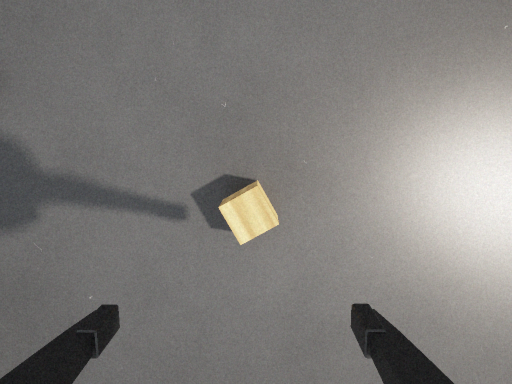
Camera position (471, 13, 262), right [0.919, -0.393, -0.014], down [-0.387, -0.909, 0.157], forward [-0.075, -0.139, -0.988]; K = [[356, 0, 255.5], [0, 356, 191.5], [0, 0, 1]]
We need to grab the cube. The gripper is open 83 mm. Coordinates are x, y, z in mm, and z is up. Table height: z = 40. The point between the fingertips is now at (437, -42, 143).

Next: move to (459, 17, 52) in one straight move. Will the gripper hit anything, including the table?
No.

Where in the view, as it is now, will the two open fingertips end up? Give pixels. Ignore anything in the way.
(168, 138) and (310, 137)

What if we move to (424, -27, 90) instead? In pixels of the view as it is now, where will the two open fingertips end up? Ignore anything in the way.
(123, 247) and (289, 246)

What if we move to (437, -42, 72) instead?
(169, 252) and (318, 251)

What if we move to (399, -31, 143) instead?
(11, 328) and (239, 328)

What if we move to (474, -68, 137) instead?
(241, 331) and (461, 331)
